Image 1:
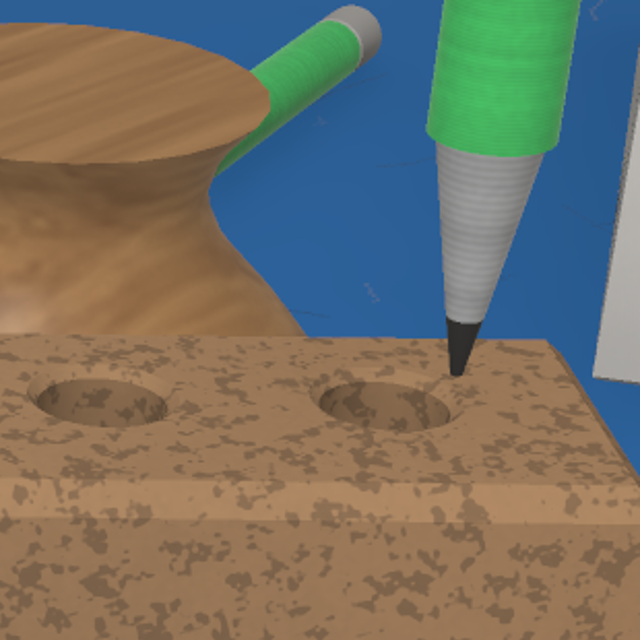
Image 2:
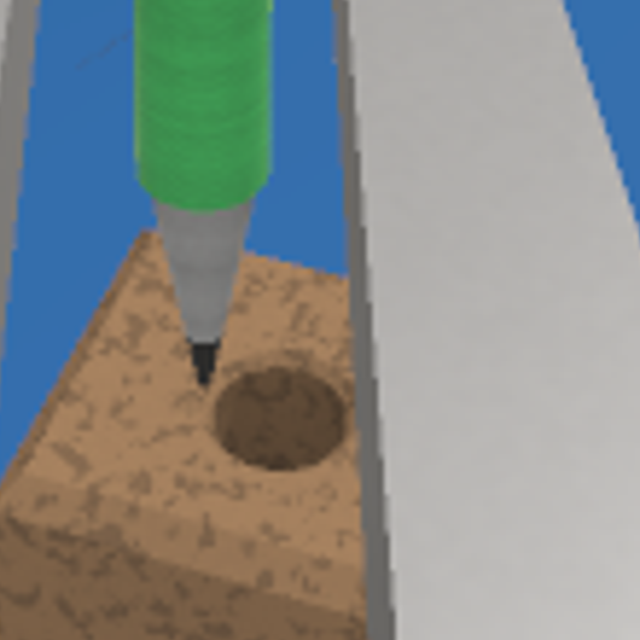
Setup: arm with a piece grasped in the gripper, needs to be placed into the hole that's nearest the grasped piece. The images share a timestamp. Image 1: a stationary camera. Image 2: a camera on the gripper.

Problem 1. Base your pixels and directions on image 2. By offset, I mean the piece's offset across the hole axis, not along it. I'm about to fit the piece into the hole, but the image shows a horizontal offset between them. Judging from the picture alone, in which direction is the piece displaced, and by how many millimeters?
Left, 5.2 mm.
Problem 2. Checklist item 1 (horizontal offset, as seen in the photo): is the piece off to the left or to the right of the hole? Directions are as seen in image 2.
Left
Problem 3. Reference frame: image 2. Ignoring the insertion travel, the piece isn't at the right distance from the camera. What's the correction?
Bring it closer to the camera.
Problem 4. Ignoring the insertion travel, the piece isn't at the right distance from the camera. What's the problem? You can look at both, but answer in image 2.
It's too far from the camera.
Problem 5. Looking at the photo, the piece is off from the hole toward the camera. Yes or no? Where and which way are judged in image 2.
No
